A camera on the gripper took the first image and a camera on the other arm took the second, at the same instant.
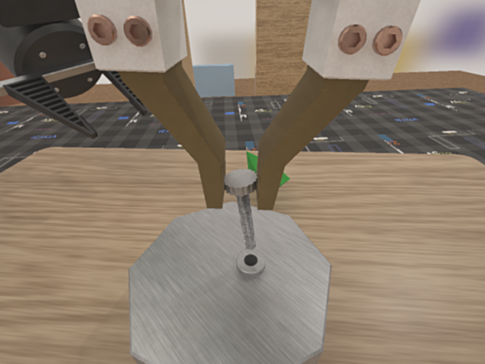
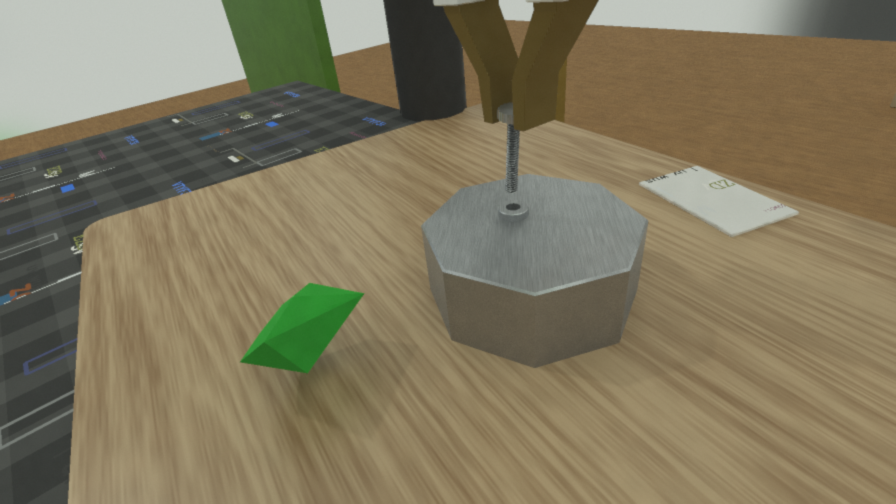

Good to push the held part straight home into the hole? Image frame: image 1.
No. Swing the held part's tail end 6° right, pivoting on its tip. Move the held part 1.2 mm toward the camera. Then guide it straight in.
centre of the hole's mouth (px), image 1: (250, 260)
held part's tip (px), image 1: (250, 246)
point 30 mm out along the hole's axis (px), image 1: (250, 219)
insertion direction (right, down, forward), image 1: [0.02, 0.82, 0.58]
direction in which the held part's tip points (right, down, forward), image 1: [0.12, 0.82, 0.55]
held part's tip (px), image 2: (511, 190)
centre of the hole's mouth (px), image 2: (513, 206)
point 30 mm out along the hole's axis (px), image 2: (512, 151)
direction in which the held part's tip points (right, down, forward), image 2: [0.05, 0.78, 0.62]
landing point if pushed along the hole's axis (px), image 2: (511, 207)
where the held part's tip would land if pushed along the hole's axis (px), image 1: (250, 258)
